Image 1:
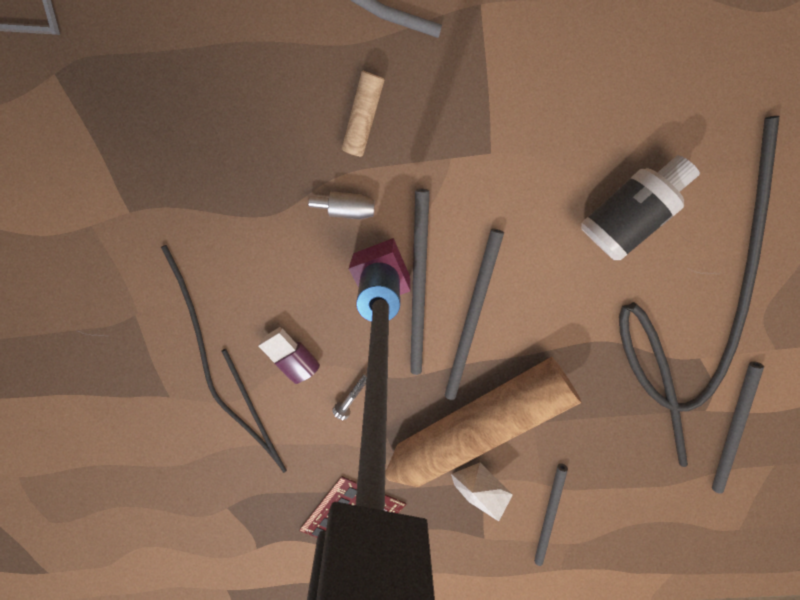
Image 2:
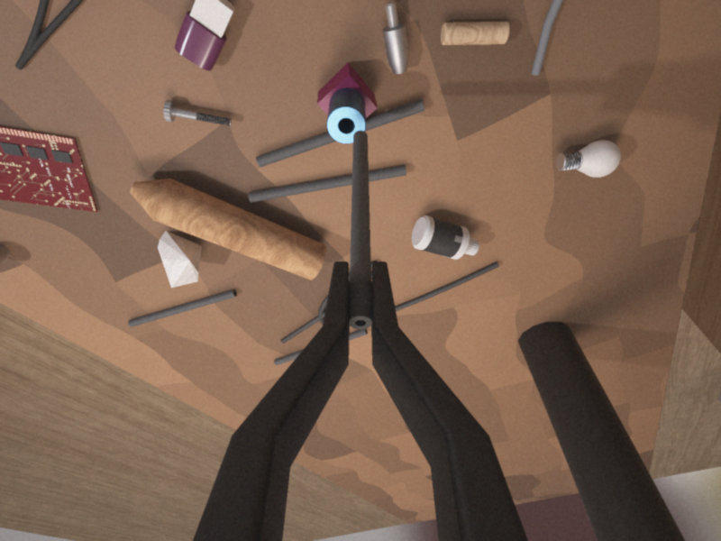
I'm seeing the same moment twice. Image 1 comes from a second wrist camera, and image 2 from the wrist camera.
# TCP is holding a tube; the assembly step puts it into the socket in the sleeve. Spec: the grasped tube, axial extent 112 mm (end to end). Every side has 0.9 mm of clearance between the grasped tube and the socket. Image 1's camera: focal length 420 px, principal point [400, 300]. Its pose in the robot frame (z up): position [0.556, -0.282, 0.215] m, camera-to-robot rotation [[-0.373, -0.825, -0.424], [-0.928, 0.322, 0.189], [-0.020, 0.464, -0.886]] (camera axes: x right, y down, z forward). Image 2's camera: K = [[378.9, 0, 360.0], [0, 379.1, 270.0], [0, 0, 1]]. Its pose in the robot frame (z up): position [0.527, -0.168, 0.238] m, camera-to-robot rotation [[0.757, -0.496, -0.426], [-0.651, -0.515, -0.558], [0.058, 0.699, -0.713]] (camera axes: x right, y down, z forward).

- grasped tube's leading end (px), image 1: [381, 306]
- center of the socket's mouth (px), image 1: [378, 304]
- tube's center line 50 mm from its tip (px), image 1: [376, 388]
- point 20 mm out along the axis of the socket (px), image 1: [376, 330]
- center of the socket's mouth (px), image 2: [346, 126]
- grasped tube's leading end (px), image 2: [360, 137]
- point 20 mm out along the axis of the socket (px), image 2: [345, 145]
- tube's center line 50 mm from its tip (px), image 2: [360, 197]
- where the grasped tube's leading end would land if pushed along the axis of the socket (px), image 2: [360, 124]
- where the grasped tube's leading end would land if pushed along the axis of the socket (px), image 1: [381, 291]
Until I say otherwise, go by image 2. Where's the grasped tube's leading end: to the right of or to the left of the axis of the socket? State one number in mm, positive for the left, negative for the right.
-7.4
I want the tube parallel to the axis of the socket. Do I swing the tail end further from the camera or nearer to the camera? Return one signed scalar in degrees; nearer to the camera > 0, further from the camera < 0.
0
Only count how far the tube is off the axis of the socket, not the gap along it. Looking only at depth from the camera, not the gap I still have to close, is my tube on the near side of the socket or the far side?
It's on the near side.
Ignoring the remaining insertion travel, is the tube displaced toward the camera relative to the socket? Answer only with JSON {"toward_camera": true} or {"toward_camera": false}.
{"toward_camera": true}
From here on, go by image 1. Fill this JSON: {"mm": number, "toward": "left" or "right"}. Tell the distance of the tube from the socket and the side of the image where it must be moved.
{"mm": 1.2, "toward": "left"}
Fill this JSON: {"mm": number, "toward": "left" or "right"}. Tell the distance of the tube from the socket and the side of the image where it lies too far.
{"mm": 1.2, "toward": "right"}
